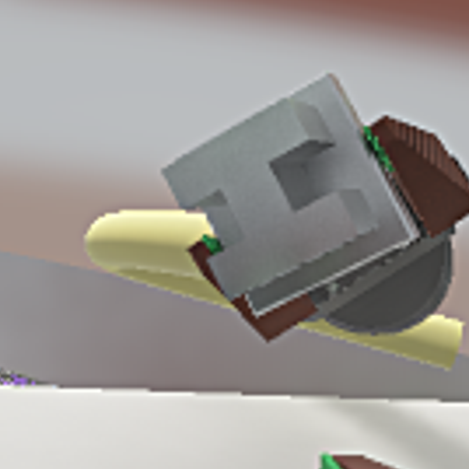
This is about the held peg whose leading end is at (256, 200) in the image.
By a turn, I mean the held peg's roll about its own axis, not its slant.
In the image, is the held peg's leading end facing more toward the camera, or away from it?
Toward
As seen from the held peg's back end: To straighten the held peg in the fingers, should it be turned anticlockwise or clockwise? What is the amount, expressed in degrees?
6° clockwise
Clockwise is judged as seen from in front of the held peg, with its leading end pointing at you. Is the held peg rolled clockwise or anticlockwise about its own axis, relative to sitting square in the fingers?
Clockwise
